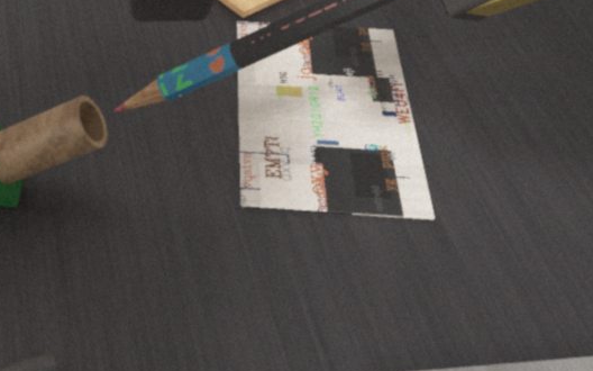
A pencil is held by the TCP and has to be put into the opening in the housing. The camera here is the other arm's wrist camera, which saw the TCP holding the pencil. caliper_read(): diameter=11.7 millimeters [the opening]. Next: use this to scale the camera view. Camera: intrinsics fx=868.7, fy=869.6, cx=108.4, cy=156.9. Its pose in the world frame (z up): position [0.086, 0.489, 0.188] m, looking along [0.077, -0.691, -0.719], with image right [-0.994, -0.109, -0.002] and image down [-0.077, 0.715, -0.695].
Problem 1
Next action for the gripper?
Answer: It's lined up and straight, so push it straight in.

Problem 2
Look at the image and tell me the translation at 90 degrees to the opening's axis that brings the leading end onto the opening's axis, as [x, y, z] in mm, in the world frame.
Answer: [-0.4, -0.7, -0.6]

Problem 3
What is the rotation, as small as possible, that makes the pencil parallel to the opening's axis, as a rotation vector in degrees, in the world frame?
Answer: [-1, -1, -2]

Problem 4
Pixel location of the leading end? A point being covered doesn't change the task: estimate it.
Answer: (114, 111)

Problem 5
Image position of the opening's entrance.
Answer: (91, 121)

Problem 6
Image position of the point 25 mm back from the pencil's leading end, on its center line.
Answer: (196, 73)

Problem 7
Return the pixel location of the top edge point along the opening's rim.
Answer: (83, 101)

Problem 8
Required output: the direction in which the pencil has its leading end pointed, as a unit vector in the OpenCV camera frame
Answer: [-0.82, 0.35, 0.44]

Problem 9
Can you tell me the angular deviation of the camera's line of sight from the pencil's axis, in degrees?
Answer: 65

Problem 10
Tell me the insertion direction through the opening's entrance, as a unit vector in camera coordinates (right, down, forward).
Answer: [-0.83, 0.32, 0.46]

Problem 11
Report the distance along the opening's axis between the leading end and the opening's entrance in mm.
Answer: 8 mm

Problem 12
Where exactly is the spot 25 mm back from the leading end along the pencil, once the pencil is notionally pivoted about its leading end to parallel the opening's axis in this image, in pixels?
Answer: (197, 76)

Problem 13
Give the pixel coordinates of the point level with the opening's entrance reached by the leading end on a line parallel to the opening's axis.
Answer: (89, 121)
